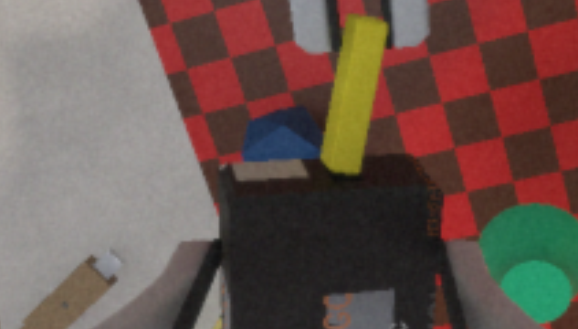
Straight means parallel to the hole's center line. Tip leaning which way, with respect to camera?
Toward the camera.
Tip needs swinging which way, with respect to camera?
Away from the camera.
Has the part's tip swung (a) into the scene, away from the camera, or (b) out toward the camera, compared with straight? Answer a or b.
b
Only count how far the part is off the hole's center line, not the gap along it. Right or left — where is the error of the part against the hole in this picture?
Left
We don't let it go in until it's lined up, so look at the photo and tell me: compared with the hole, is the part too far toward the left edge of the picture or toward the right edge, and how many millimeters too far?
Toward the left edge, 0.9 mm
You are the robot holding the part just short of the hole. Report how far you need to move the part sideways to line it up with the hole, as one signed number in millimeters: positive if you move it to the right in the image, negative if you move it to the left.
+0.9 mm
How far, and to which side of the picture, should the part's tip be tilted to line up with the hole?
9° to the right
